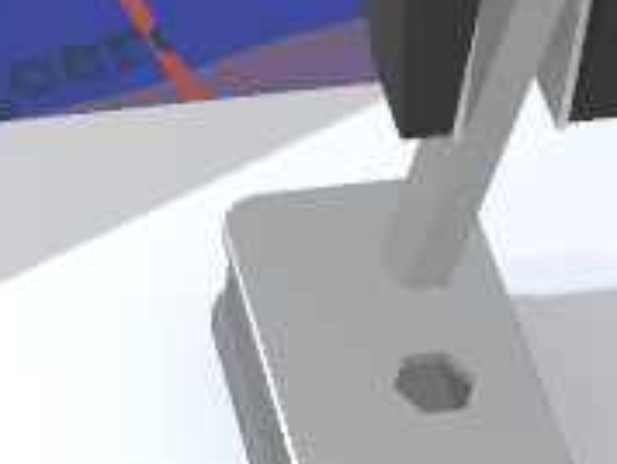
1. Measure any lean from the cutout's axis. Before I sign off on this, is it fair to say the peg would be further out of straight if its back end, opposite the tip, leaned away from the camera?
No

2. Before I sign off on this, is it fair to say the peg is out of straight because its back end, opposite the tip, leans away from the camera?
No

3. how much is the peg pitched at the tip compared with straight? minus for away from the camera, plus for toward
-4.3°

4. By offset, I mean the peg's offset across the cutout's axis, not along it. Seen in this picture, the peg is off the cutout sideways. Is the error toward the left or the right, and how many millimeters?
Toward the left, 5.4 mm

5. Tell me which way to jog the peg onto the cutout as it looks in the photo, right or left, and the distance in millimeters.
Right, 5.4 millimeters

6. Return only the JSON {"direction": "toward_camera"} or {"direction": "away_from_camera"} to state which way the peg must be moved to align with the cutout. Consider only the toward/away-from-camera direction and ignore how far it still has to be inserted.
{"direction": "toward_camera"}

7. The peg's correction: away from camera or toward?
Toward the camera.

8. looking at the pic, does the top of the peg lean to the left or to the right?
right

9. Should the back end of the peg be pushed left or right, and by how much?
Left, 5.0°

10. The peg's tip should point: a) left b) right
b
